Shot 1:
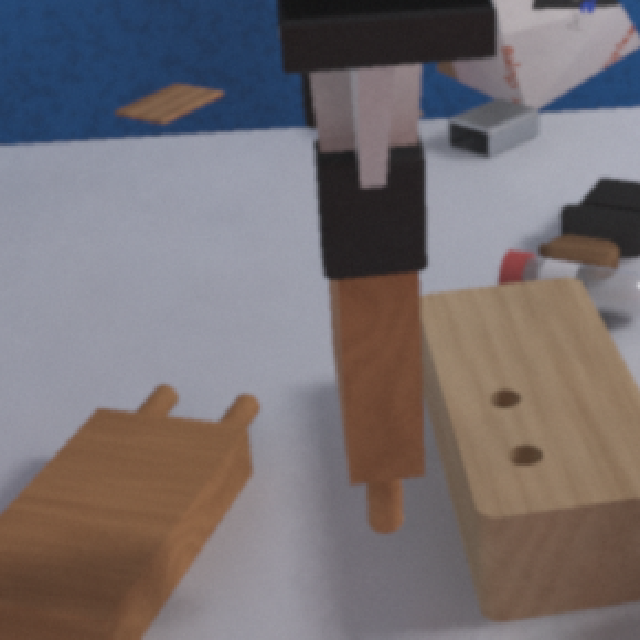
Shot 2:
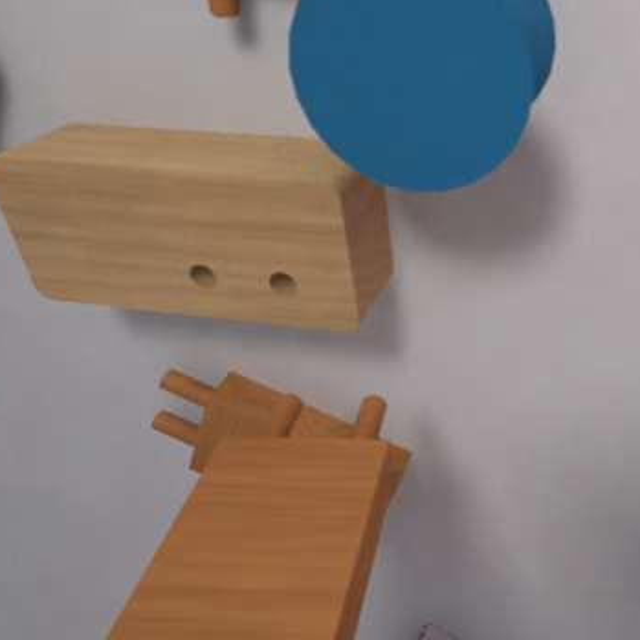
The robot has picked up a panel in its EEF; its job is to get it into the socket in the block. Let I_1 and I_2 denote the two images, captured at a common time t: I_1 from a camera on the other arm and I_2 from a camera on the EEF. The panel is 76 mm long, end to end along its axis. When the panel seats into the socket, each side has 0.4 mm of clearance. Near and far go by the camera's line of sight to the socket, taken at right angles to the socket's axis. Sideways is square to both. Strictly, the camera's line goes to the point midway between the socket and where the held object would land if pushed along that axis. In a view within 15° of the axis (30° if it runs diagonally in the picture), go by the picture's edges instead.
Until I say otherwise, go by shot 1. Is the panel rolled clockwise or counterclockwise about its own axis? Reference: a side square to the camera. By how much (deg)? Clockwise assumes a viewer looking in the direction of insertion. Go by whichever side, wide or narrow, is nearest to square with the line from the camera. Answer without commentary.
counterclockwise, 4°
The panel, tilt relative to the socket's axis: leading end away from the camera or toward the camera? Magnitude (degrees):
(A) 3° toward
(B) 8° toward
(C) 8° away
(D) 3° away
C
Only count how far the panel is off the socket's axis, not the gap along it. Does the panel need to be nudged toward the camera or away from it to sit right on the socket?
Away from it
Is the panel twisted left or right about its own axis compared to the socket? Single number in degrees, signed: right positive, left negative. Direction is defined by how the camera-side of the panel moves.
-1
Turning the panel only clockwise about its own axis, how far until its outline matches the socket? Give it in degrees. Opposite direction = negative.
-1
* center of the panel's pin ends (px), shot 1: (379, 481)
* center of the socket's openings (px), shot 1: (514, 426)
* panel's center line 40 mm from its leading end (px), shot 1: (370, 291)
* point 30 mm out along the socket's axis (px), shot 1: (510, 284)
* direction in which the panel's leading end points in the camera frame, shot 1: [0.00, 0.89, 0.46]
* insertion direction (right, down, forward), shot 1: [0.04, 0.94, 0.33]
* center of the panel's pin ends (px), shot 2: (333, 401)
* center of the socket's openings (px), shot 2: (243, 280)
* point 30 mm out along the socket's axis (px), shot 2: (150, 372)
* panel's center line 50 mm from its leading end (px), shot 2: (241, 628)
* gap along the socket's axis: 6.0 mm
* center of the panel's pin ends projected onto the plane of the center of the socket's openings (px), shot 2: (344, 383)
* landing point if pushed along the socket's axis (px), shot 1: (381, 510)
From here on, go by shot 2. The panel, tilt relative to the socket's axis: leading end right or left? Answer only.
left
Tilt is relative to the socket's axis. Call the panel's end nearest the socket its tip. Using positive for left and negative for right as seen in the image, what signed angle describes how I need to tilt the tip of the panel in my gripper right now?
-6°
